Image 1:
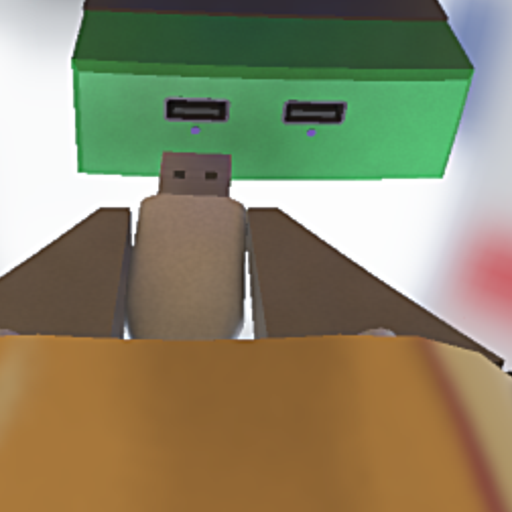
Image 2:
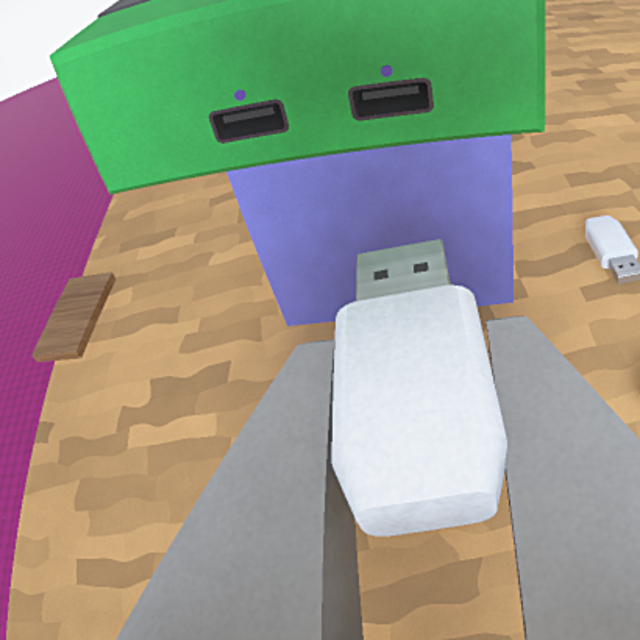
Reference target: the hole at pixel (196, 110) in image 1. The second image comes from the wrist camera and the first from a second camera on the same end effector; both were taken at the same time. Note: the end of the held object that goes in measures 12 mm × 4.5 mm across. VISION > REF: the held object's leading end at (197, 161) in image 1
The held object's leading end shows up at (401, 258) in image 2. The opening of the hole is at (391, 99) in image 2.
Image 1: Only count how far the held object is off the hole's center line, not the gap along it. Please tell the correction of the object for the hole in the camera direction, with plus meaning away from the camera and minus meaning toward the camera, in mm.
+10.7 mm

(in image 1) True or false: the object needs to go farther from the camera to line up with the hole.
True

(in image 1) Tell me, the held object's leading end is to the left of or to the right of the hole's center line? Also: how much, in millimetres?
0.1 mm right

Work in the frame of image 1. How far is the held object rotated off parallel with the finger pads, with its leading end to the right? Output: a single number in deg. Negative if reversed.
4

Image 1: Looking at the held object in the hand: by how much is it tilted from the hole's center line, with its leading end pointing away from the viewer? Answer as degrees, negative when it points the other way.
-3

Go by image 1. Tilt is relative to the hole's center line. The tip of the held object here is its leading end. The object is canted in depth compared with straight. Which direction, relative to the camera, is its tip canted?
Toward the camera
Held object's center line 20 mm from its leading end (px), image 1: (189, 249)
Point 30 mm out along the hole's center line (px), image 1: (196, 207)
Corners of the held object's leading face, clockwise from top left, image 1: (162, 150), (232, 153), (231, 171), (163, 168)
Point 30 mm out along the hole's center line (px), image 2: (386, 200)
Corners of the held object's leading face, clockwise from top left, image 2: (356, 253), (441, 237), (446, 263), (363, 278)
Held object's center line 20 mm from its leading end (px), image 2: (411, 364)
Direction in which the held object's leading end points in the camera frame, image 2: [-0.12, -0.66, 0.75]
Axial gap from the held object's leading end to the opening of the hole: 29.2 mm
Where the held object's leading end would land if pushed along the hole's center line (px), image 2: (401, 151)
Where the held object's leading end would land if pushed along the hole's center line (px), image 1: (196, 68)

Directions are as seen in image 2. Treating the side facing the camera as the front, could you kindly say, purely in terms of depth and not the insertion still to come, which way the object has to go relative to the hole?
Toward the front

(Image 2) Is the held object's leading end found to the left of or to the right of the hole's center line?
Right
